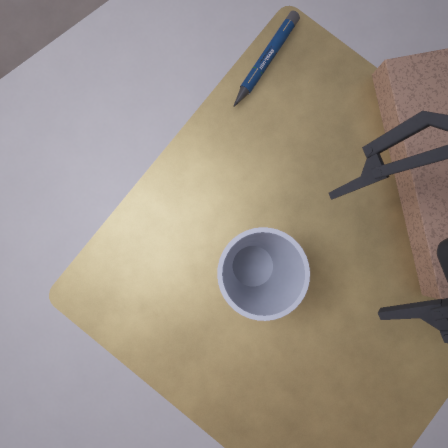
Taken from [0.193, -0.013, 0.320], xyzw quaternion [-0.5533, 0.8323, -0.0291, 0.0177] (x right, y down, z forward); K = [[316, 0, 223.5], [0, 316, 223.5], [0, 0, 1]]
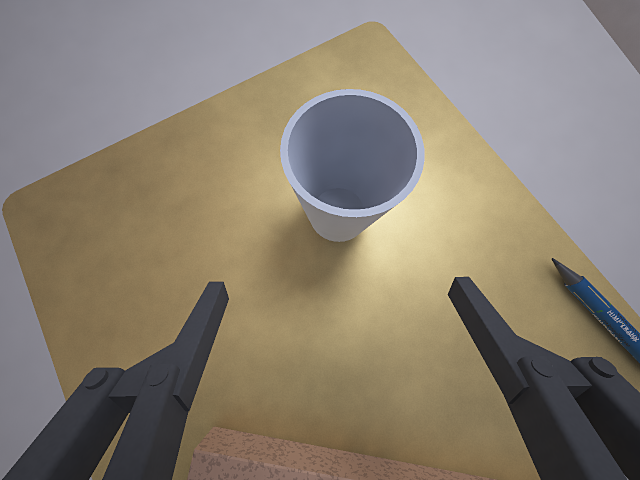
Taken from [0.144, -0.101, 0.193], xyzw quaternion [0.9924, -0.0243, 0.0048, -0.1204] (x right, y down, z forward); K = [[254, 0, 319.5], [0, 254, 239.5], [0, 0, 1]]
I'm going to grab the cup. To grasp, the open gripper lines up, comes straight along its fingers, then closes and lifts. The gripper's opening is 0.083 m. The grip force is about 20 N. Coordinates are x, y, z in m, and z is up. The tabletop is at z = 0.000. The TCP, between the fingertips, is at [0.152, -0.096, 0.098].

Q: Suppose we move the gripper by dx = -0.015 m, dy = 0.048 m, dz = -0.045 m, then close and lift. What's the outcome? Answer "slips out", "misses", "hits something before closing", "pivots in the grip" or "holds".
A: hits something before closing

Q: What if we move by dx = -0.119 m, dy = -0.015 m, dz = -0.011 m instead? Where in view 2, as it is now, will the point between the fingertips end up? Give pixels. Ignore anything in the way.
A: [37, 343]

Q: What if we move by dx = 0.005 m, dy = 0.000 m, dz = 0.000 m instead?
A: [353, 287]

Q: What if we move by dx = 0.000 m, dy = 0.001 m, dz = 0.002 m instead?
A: [339, 285]

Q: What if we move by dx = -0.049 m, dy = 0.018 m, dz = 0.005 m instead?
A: [202, 244]

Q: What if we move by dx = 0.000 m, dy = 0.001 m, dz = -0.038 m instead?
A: [333, 291]

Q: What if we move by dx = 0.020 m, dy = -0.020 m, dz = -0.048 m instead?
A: [371, 329]

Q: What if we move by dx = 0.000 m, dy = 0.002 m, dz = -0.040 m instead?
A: [333, 289]

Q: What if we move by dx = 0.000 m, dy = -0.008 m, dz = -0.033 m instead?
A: [335, 308]
